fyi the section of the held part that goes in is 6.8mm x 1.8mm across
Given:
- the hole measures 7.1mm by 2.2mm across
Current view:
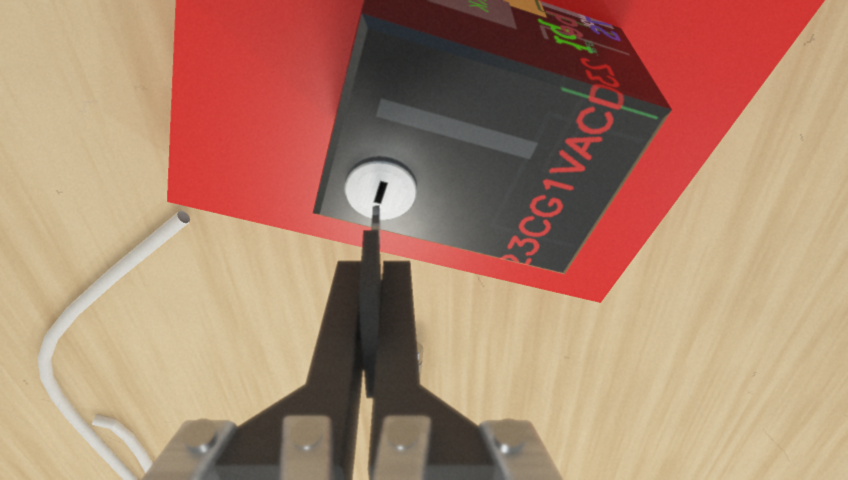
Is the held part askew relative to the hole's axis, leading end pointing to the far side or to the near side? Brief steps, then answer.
If it were straight, the held part would be seen about 38° from end-on
It's seen about 29° from end-on
Its rear end leans 38 - 29 = 9° to the near side, so its leading end points to the far side
=> Far side

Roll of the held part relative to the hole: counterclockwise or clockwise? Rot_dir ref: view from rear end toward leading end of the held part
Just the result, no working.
Counterclockwise

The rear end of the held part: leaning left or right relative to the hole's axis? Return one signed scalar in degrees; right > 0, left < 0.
2

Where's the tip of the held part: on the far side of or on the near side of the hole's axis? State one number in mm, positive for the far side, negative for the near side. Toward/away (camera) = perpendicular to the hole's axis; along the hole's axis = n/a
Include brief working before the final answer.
Leading end at (376, 208), hole at (380, 192)
Gap along the axis ≈ 1.6 mm
Pushed straight in, it lands at (376, 204)
Its miss has a component of 12.6 px to the far side
Scale that way ≈ 3.23 px/mm
Offset = 12.6 / 3.23 = 3.9 mm
=> 3.9
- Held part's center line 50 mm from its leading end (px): (371, 344)
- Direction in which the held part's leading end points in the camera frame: [-0.05, -0.52, 0.85]
